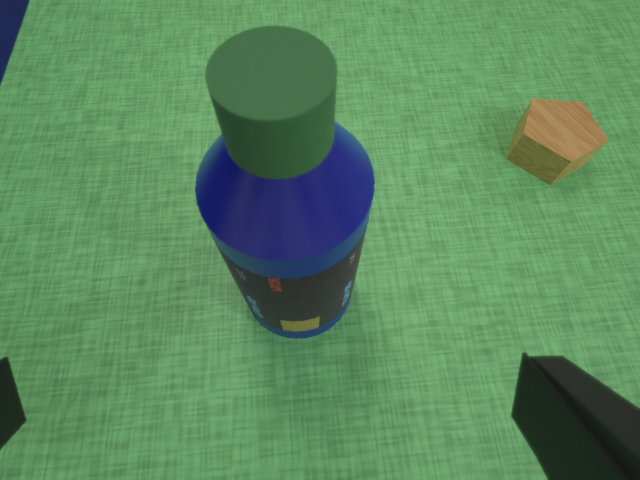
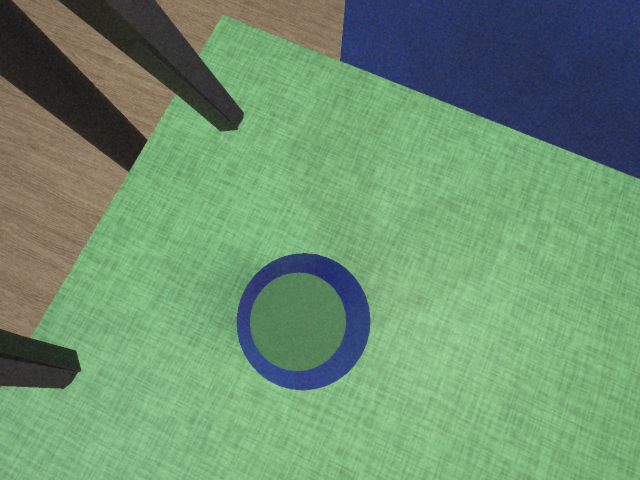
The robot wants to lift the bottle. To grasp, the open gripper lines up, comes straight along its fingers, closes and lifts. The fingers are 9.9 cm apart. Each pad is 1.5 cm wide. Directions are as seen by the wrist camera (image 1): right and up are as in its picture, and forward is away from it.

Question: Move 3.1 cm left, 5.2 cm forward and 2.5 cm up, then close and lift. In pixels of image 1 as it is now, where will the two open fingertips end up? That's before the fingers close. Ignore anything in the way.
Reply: (41, 254) and (345, 252)

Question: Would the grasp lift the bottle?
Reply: No.

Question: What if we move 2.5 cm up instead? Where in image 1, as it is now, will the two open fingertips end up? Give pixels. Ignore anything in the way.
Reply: (19, 262) and (515, 259)

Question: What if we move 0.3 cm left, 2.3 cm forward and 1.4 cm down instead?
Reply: (73, 412) and (460, 408)

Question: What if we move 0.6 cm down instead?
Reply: (18, 418) and (515, 413)
